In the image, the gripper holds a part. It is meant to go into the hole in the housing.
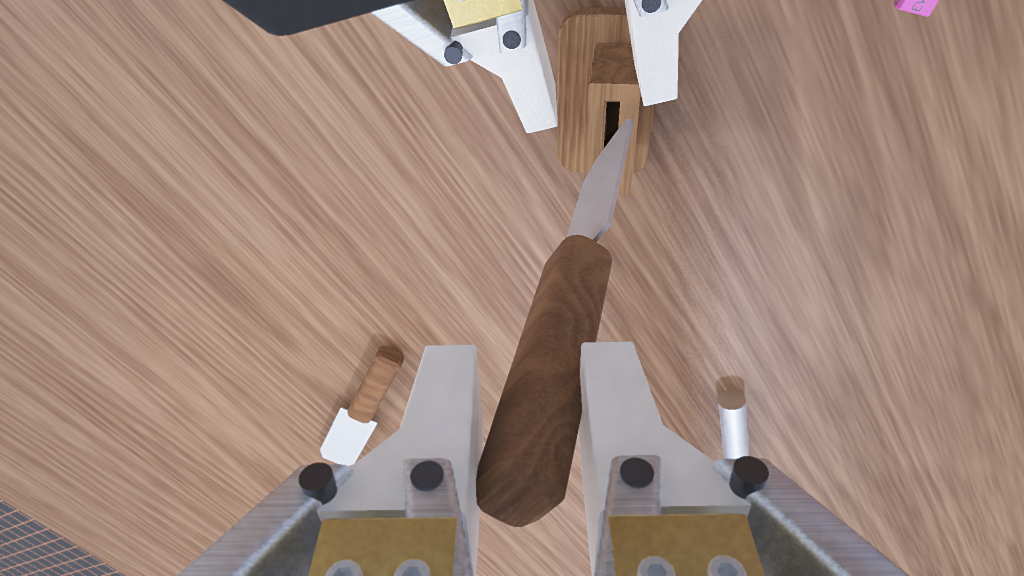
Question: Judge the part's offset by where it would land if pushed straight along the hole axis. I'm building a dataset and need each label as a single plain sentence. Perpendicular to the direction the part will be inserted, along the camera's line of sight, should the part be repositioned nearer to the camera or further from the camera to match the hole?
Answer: It should be repositioned further from the camera.
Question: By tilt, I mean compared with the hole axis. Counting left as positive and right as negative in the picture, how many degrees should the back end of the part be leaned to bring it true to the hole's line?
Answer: -5°
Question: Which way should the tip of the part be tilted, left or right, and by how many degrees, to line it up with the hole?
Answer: Left, 5 degrees
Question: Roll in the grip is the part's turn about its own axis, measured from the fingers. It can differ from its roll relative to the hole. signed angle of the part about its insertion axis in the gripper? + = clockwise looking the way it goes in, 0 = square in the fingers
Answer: +30°
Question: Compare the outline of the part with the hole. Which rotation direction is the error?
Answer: Clockwise
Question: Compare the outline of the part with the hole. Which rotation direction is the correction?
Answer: Counterclockwise
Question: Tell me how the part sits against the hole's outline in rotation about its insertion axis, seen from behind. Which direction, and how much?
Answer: Clockwise, 30 degrees
